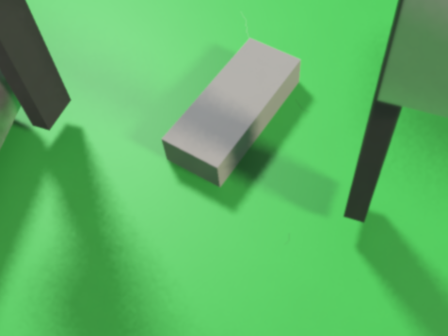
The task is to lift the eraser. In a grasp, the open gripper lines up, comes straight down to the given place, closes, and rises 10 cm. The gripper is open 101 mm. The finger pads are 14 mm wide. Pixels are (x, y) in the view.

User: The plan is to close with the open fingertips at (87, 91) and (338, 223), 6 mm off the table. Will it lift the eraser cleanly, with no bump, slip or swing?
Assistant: Yes
